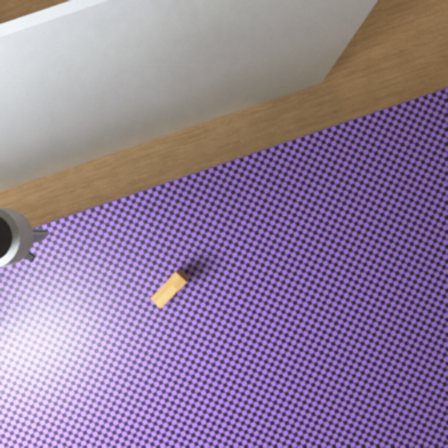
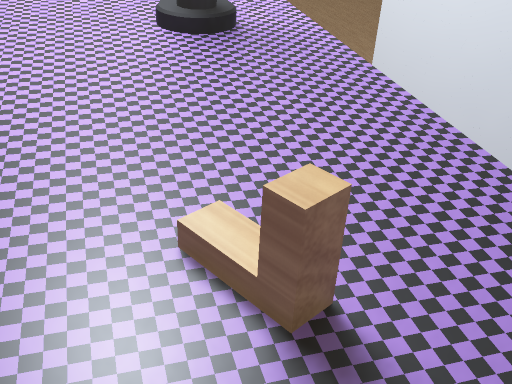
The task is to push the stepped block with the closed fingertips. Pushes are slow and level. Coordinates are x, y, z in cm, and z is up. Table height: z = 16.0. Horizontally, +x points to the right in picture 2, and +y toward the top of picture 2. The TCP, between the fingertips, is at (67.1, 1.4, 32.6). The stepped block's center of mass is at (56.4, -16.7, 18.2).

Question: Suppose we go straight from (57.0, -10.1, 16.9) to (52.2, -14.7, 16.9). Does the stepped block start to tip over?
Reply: No
